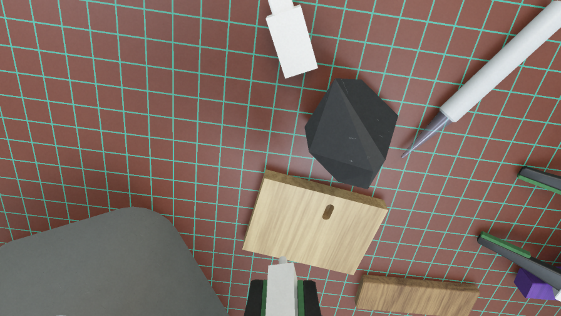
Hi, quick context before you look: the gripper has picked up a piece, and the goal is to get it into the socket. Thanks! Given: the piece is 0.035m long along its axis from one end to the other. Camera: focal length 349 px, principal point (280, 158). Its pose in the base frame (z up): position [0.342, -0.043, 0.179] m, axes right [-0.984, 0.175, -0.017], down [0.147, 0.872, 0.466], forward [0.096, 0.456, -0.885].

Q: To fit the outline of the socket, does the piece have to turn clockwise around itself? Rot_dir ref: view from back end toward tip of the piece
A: yes

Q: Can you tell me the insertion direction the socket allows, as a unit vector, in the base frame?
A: [0.00, 0.00, -1.00]

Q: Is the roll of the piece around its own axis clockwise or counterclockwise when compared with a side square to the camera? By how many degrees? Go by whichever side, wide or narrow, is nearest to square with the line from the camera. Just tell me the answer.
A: counterclockwise, 10°

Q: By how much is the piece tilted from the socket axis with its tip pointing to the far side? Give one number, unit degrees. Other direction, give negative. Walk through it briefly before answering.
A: Tip at (284, 263)
20 mm back along its center line: (284, 301)
If it were straight, that would be at (283, 300)
The difference has a component of 1.2 px to the far side
At about 1.75 px/mm, that's 1.2 / 1.75 = 0.7 mm
Its back end leans asin(0.7 / 20) = 2° that way, so its tip points to the near side
Answer: -2

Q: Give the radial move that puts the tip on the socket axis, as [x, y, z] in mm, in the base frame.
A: [-23.7, 14.2, 0.0]

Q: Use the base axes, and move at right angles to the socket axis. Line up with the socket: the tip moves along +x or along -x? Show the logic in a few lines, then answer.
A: Move right ≈ 24.7 mm, along [-1.00, 0.07, 0.00]
Move to the far side ≈ 12.5 mm, along [0.07, 1.00, 0.00]
x: 24.7 × -1.0 + 12.5 × 0.07 = -23.8 mm
Answer: -x

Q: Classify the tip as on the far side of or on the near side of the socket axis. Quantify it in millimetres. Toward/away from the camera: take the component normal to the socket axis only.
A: near side, 12.5 mm

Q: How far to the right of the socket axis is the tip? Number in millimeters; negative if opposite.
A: -24.7

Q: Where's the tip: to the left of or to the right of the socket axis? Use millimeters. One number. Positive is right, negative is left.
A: -24.7

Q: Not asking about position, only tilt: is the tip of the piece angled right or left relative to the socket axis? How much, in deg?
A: 0°

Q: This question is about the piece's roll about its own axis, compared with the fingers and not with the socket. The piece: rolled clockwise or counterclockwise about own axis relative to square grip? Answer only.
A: counterclockwise

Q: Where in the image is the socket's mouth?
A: (328, 212)

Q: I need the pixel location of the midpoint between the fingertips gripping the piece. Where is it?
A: (283, 283)

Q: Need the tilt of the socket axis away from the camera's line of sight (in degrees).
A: 37°

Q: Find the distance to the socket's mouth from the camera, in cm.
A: 21.2 cm

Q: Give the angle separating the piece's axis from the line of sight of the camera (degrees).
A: 47°

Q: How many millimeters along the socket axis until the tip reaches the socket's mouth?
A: 52.1 mm

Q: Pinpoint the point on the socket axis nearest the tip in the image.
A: (339, 280)

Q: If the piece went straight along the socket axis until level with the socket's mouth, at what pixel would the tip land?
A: (284, 198)
